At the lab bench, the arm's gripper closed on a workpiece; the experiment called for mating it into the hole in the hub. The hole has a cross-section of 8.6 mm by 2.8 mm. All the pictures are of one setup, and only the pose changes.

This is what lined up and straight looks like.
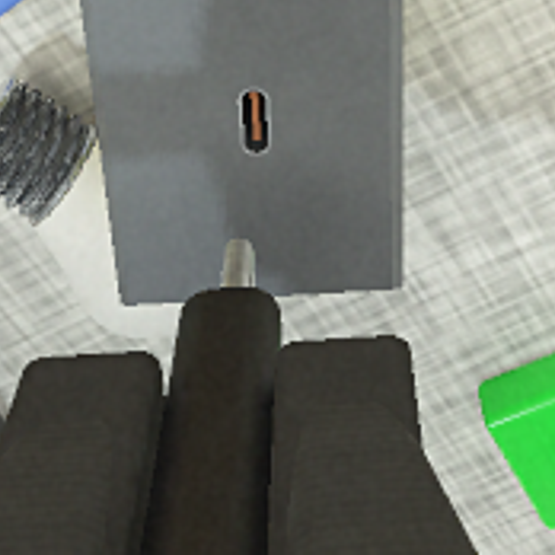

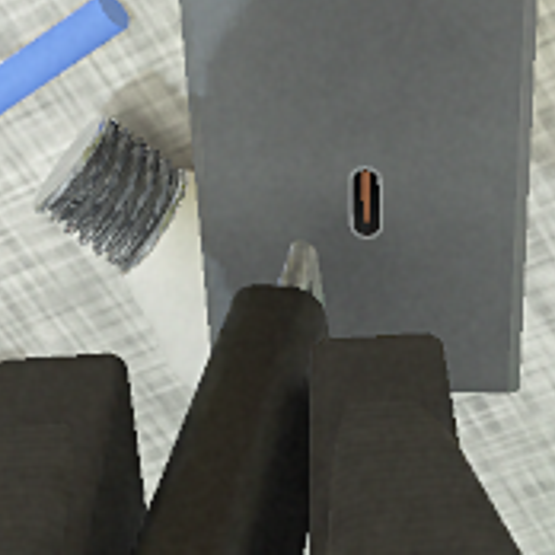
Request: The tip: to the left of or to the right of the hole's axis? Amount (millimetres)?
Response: Left, 5.2 mm

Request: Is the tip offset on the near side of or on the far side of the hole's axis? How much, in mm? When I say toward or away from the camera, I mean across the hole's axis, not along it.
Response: Near side, 2.2 mm

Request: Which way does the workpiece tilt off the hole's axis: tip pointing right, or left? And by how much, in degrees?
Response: Right, 9°

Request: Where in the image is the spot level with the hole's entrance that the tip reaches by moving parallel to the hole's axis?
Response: (319, 181)
